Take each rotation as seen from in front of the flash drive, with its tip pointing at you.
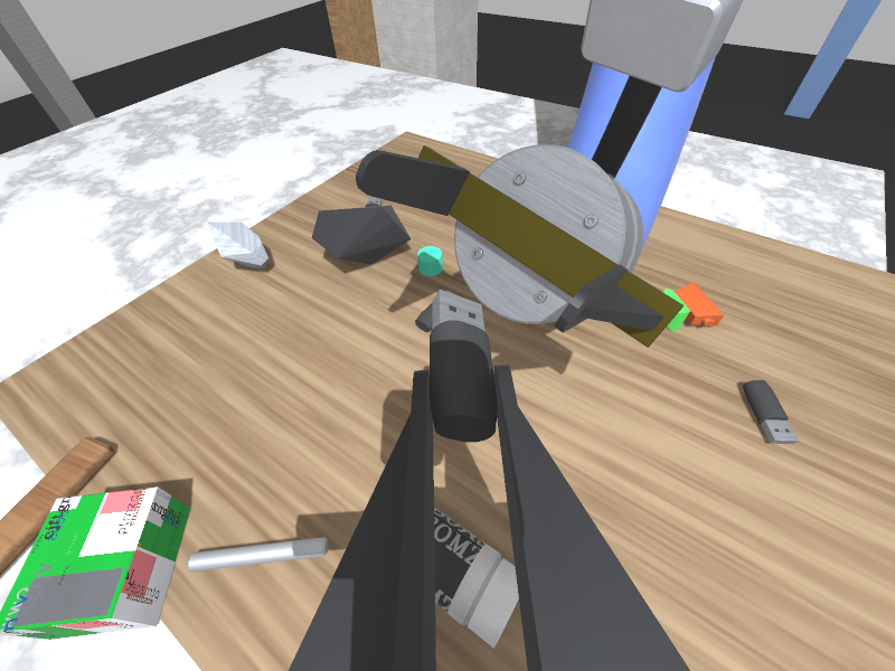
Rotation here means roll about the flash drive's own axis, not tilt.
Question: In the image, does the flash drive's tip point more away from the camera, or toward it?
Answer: Away
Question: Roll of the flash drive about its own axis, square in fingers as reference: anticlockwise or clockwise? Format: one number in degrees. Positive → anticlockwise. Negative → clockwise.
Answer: +31
